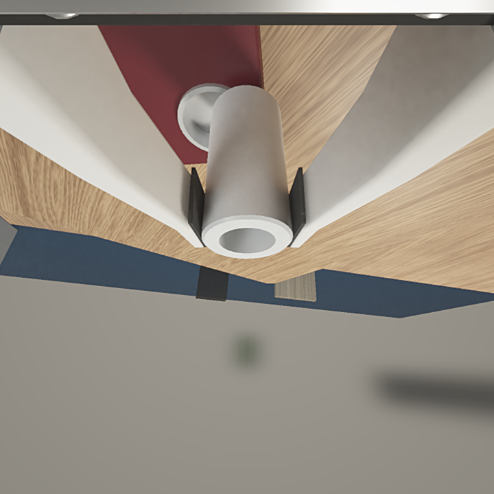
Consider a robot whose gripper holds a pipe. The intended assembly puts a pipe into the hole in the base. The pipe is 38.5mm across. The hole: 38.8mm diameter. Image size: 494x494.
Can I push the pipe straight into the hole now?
Not yet. Swing the pipe's rear end 3 deg left, pivoting on its tip. Shift the pipe 16.4 mm left and 8.1 mm farther from the camera. Then push it straight in.
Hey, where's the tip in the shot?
(246, 120)
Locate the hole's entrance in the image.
(216, 124)
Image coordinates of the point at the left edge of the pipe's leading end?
(211, 115)
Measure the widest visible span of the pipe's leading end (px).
70 px
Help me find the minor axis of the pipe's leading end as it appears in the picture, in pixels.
62 px
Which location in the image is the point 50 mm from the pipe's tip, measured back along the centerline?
(246, 193)
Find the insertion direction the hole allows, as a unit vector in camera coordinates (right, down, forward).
[0.05, -0.90, 0.42]
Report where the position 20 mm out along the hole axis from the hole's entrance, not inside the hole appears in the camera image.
(212, 150)
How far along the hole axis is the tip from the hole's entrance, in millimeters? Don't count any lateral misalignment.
2.5 mm
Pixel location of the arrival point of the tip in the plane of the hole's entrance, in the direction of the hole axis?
(246, 117)
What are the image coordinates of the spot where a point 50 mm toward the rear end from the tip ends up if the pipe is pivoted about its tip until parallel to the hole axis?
(240, 193)
